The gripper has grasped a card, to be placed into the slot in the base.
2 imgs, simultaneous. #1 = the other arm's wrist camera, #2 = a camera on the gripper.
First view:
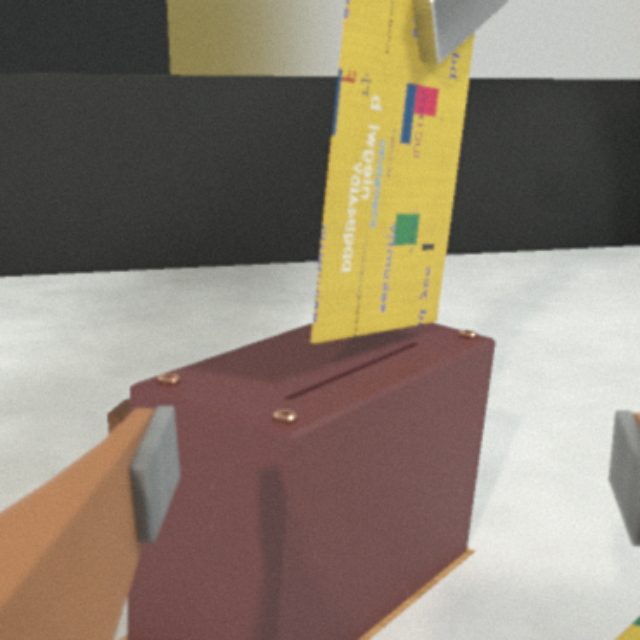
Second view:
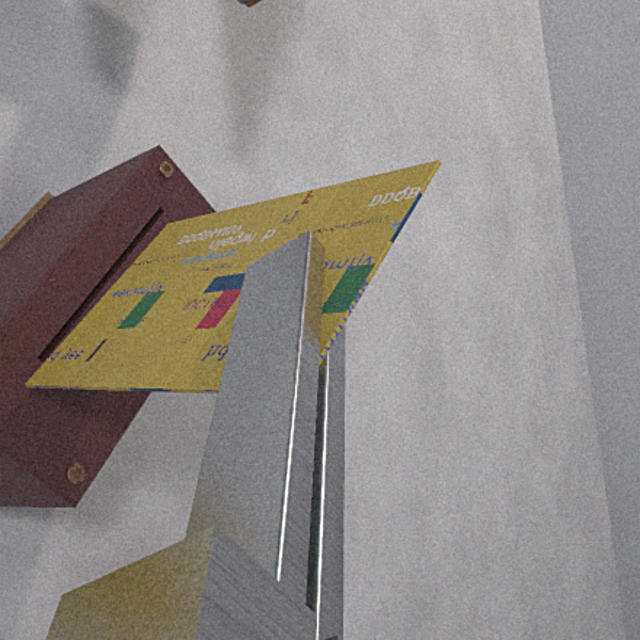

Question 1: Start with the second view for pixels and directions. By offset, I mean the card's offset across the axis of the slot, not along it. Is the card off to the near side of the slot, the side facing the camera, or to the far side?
near

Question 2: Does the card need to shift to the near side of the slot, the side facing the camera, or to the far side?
far

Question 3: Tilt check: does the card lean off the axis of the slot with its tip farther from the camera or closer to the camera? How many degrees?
4° farther

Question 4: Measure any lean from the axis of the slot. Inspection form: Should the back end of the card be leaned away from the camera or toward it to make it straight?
The back end should be leaned 4° away from the camera.

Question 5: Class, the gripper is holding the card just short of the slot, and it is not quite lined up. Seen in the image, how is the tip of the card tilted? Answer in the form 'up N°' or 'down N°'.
up 5°

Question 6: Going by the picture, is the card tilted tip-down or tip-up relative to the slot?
tip-up

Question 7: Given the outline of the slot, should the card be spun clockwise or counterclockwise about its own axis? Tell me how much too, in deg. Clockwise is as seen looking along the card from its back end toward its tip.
1° counterclockwise

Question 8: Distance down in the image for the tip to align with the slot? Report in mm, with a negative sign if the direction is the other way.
-4.6

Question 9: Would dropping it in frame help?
No
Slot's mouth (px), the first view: (357, 368)
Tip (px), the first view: (379, 331)
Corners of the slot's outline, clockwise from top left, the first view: (284, 397), (413, 342), (419, 344), (291, 399)
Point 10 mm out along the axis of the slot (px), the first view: (361, 326)
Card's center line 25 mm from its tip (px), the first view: (392, 222)
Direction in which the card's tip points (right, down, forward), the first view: [-0.12, 0.96, 0.25]
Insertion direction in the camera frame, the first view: [-0.10, 0.93, 0.36]
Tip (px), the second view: (103, 298)
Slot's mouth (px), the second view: (107, 277)
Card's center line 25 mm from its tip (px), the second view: (163, 290)
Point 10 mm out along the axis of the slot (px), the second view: (129, 269)
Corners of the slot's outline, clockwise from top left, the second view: (159, 207), (163, 212), (44, 361), (38, 355)
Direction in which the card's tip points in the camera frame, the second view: [-0.74, 0.09, 0.67]
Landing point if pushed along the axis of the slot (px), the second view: (88, 303)
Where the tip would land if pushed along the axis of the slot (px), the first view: (376, 359)
